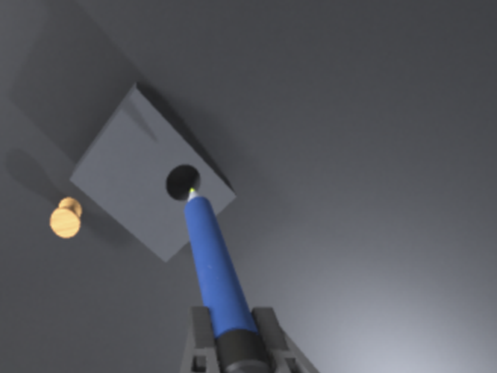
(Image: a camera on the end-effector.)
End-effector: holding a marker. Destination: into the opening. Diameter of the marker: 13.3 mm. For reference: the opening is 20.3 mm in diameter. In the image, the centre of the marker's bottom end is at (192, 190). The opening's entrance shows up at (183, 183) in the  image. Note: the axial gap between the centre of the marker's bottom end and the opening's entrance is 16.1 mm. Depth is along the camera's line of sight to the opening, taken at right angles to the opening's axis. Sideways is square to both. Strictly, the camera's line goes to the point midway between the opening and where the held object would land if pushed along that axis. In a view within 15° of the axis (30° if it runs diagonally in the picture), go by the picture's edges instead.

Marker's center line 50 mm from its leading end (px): (203, 227)
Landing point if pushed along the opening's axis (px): (189, 180)
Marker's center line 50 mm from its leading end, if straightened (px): (203, 227)

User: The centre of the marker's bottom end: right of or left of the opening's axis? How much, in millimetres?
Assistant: Right, 3.8 mm
